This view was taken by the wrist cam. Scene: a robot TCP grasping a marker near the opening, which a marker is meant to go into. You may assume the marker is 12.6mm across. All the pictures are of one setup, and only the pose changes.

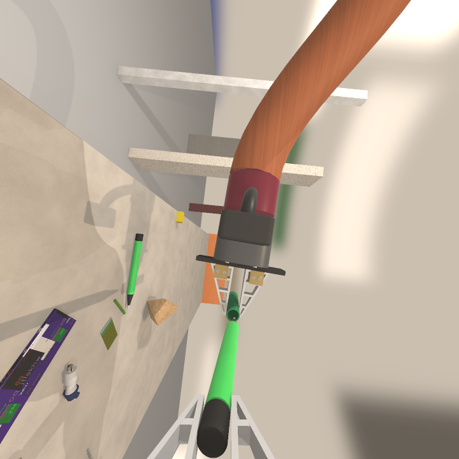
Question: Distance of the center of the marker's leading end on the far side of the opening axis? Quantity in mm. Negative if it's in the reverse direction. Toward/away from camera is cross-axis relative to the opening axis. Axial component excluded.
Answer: -1
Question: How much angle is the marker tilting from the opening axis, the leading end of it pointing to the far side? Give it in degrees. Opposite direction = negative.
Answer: +6.8
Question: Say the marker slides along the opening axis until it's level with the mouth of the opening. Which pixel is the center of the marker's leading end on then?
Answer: [234, 314]
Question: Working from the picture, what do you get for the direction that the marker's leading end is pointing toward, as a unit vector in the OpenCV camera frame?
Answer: [0.09, 0.12, 0.99]
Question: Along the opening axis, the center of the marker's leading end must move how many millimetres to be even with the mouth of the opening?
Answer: 9 mm

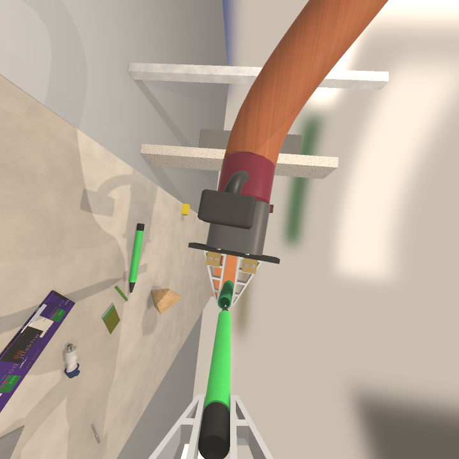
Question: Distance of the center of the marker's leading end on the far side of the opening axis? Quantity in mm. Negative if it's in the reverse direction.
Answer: +1
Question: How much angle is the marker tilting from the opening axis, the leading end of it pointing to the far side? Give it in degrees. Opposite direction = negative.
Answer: +2.3
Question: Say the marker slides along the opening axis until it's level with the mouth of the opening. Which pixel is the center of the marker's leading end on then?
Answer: [225, 303]
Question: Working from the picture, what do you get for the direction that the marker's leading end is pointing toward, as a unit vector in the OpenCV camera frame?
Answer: [0.01, 0.01, 1.00]
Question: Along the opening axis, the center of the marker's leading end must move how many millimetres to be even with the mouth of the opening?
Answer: Hard to tell at this size: about 0 to 11 mm. A closer look would help.

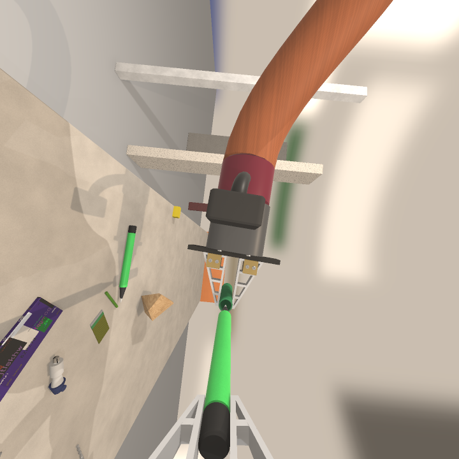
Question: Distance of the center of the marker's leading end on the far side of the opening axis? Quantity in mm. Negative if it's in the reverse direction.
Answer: 0
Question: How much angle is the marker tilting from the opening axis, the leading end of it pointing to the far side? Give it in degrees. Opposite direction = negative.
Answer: 0.0
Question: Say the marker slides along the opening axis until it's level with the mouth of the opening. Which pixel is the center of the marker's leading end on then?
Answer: [225, 305]
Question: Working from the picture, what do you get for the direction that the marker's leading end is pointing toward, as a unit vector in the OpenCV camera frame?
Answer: [0.01, 0.01, 1.00]
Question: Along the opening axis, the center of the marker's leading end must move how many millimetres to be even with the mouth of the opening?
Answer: Hard to tell at this size: about 0 to 7 mm. A closer look would help.

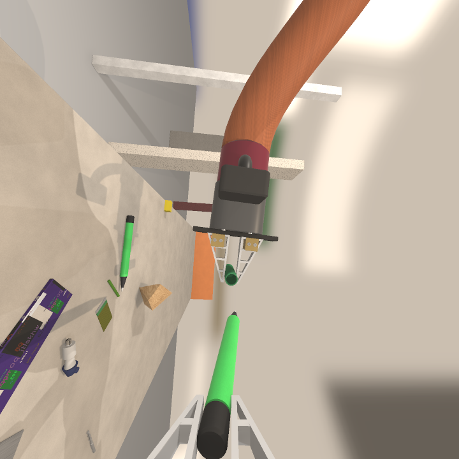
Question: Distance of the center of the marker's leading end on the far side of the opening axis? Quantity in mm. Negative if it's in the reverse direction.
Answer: +30
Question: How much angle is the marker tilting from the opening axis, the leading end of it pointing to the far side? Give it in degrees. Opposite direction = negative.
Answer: +5.3
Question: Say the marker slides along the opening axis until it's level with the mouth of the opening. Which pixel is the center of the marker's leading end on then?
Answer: [233, 303]
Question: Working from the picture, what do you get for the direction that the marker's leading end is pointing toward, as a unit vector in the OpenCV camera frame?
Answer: [0.10, 0.06, 0.99]
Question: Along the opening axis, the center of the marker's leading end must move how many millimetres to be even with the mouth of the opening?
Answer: Hard to tell at this size: about 2 to 26 mm. A closer look would help.

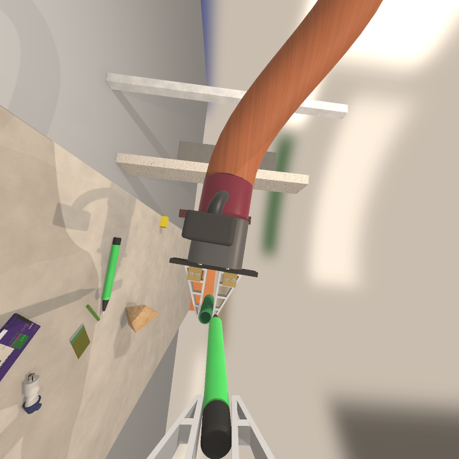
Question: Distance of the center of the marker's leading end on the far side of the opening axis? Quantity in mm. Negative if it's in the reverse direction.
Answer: -10
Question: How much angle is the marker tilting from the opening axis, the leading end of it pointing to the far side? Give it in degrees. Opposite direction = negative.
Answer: +2.6
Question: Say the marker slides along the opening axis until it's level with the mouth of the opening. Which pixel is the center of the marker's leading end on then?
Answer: [215, 310]
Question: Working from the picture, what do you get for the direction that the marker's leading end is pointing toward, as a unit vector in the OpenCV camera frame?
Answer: [-0.08, 0.08, 0.99]
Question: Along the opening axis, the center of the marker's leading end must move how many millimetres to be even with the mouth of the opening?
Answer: Hard to tell at this size: about 0 to 16 mm. A closer look would help.

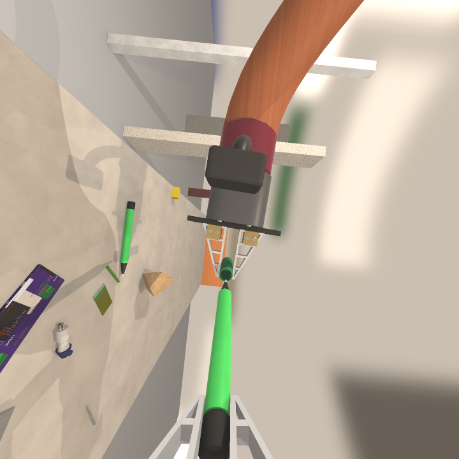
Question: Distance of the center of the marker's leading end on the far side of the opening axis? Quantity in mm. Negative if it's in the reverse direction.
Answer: +4
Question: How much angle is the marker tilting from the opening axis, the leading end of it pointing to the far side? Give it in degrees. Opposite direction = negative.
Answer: -11.1
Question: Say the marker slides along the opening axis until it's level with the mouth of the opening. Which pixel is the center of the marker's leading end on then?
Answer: [226, 278]
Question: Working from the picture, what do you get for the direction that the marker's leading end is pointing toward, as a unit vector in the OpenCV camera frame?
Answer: [0.02, -0.26, 0.97]
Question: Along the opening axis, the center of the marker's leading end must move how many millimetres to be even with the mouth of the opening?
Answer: Hard to tell at this size: about 0 to 12 mm. A closer look would help.
